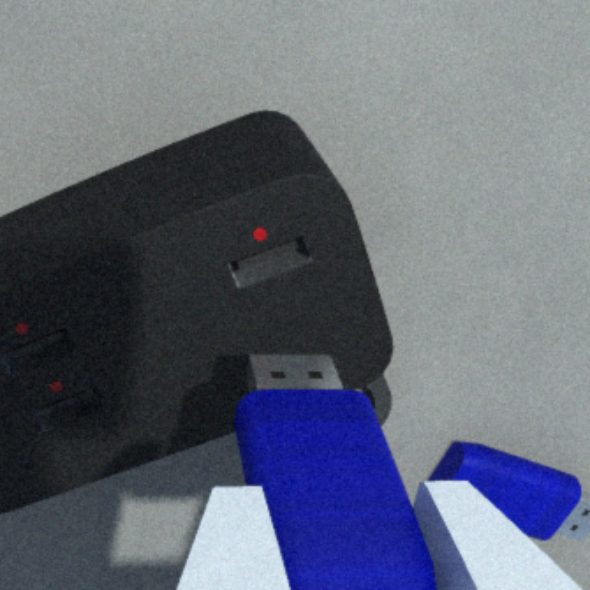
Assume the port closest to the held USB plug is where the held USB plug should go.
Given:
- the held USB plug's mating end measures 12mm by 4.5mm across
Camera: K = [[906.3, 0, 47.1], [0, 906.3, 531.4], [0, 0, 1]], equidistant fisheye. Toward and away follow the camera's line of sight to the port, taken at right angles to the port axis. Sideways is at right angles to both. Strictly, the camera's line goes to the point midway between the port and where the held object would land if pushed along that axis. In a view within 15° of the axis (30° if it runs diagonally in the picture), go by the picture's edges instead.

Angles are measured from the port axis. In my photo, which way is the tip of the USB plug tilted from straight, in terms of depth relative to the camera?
Away from the camera
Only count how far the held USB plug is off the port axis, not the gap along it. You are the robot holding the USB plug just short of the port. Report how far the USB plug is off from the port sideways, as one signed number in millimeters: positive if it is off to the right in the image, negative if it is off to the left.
-3 mm
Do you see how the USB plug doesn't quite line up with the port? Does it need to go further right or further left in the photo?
It needs to go further right.
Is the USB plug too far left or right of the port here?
left
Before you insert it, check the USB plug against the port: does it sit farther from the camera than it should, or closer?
Farther
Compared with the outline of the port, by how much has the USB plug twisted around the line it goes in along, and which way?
Clockwise, 22.8°.
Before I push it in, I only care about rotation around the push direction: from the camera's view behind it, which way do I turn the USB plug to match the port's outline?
Counterclockwise
